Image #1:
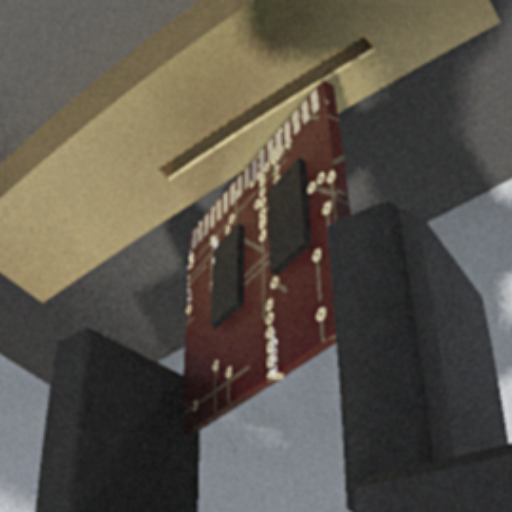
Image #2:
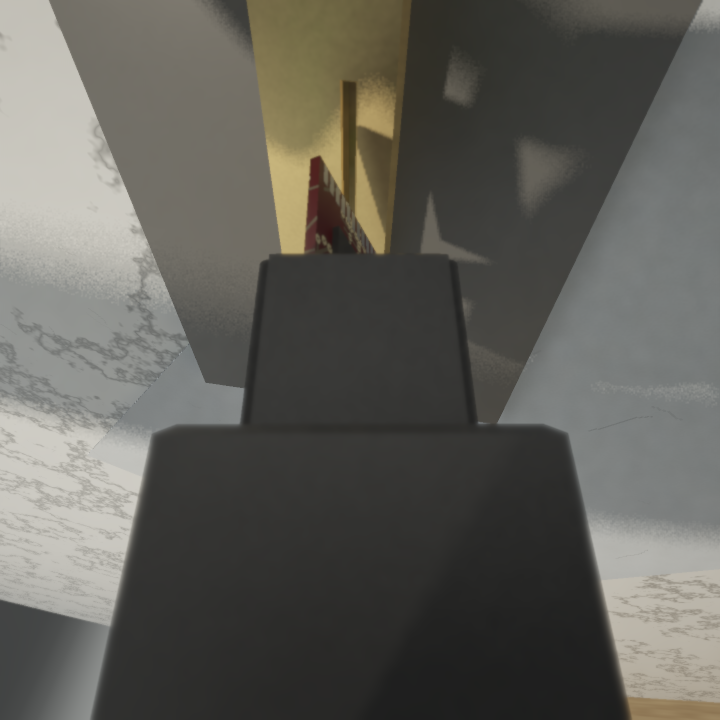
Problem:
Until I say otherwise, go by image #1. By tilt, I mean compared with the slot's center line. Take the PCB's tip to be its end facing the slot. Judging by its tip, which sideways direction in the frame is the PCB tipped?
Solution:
Right
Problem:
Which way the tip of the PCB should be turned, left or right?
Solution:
It should be turned to the left.
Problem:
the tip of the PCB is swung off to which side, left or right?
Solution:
right
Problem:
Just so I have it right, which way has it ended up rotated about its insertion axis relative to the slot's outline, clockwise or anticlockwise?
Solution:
Anticlockwise
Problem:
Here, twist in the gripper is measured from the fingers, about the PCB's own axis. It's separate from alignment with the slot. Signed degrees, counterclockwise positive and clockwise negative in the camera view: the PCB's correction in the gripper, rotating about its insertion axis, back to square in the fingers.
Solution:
-23°
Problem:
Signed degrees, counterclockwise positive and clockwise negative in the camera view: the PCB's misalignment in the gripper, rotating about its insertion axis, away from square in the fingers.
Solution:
23°
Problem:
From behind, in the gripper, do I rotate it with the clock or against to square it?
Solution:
with
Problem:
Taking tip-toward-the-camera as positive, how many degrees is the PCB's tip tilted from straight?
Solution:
12 degrees
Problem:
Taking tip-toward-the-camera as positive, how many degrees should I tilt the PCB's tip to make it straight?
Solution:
-12 degrees
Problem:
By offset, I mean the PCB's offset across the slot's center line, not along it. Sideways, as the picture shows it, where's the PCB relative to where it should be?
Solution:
Too far left
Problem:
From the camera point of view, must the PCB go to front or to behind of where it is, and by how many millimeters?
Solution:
To front, 5 mm
